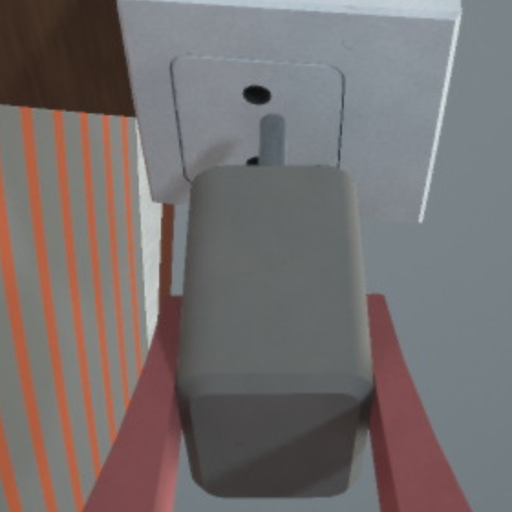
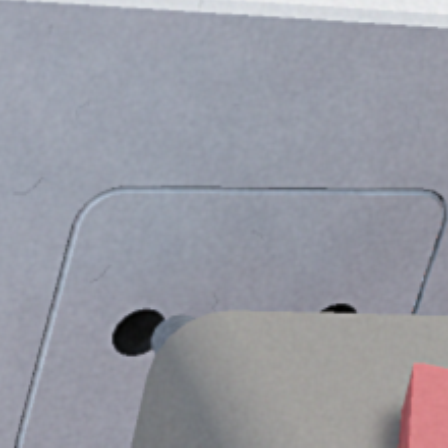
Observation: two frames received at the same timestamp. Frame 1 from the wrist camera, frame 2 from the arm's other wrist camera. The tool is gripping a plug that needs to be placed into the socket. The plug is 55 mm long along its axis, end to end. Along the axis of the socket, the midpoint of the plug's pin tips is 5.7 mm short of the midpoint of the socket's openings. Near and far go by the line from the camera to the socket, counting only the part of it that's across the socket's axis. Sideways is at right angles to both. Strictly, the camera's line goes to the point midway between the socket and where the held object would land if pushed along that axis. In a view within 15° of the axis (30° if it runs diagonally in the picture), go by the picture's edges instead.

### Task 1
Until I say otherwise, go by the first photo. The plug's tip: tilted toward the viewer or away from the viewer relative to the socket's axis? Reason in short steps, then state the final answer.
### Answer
If it were straight, the plug would be seen about 52° from end-on
It's seen about 46° from end-on
Its back end leans 52 - 46 = 6° toward the viewer, so its tip points away from the viewer
Answer: away
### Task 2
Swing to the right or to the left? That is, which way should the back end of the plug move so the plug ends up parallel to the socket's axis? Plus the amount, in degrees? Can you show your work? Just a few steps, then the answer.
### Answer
Tip at (273,161)
50 mm back along its center line: (275,422)
If it were straight, that would be at (236,433)
The difference has a component of 36.2 px to the right
At about 7.27 px/mm, that's 36.2 / 7.27 = 5.0 mm
Its back end leans asin(5.0 / 50) = 6° that way, so its tip points to the left
Answer: 6° left
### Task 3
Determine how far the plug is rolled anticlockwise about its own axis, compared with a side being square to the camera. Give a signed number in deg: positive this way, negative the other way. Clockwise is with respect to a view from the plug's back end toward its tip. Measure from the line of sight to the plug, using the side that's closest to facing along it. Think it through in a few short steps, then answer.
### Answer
Across its tip, its midline runs from (260,161) to (285,160)
Square to the camera, that would run from (260,161) to (285,160)
So it's rolled about 0°
Answer: 0
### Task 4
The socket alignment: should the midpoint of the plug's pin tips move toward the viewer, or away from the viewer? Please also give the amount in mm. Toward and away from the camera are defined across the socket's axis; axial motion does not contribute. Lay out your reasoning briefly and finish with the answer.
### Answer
The first photo: tip at (273,161), socket at (258,131)
The second photo: tip at (280,337), socket at (239,329)
Let g be the gap along the axis, d the offset away from the first photo's camera, and s the offset to the right in the first photo
s ≈ 3.3 mm
In the first photo it looks 4.6 mm out along the axis: 0.77 g + 0.64 d - 0.01 s = 4.6
In the second photo it looks 2.6 mm across the axis (right is positive): 0.7 d + 0.71 s = 2.6
Solving: g = 5.7 mm, d = 0.4 mm
Answer: 0.4 mm toward
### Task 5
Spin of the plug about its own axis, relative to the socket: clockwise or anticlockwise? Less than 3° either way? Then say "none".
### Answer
none
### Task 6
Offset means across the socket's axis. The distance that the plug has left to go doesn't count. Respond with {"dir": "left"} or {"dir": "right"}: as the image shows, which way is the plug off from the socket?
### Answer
{"dir": "right"}
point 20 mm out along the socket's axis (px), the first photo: (244,225)
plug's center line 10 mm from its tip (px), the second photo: (320,398)
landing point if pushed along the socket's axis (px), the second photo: (256,298)
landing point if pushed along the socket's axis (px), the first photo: (276,135)
